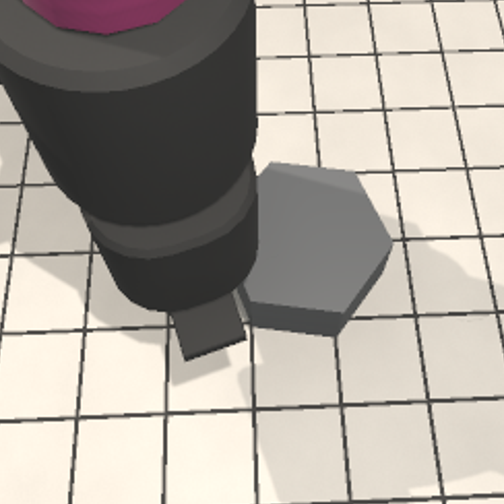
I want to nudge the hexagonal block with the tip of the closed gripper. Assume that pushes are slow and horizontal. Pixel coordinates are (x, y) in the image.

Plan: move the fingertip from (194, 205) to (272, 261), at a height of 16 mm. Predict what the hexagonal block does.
It slides, and turns counterclockwise by about 20° (seen from above).
